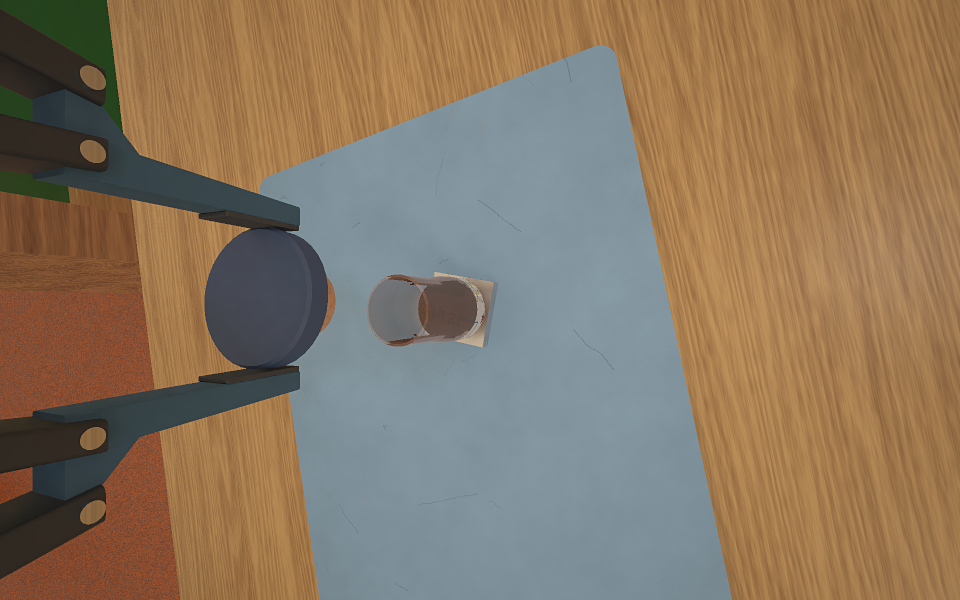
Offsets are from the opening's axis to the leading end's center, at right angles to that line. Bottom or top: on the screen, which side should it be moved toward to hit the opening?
bottom
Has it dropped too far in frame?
No
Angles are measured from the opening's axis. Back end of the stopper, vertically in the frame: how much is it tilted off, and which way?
4°, up
